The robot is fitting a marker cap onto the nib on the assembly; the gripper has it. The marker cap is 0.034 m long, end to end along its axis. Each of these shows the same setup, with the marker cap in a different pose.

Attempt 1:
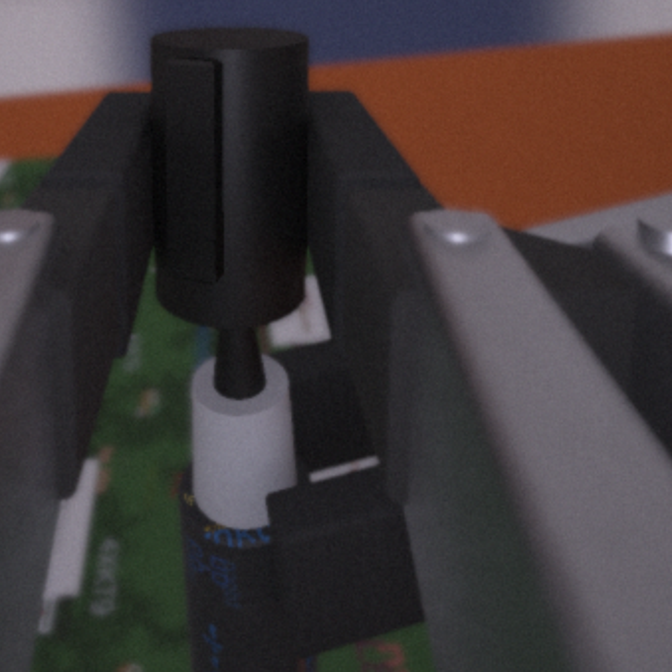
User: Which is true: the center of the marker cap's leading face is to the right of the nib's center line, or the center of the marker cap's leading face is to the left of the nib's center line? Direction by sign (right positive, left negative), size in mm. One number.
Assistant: -0.6

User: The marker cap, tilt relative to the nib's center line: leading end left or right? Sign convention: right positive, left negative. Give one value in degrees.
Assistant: -2.6

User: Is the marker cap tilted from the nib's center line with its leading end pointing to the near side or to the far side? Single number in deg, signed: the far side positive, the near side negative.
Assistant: -4.0

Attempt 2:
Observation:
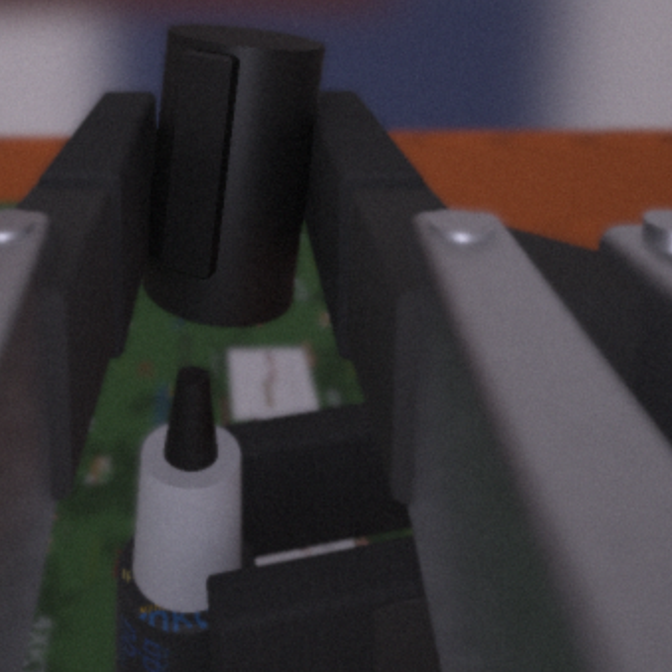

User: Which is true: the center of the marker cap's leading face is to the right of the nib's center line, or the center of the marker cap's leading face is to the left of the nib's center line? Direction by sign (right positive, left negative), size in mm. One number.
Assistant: 2.7

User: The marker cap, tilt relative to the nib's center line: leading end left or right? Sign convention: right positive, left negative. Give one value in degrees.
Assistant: -4.1

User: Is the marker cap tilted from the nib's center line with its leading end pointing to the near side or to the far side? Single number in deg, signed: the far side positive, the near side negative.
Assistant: -0.3
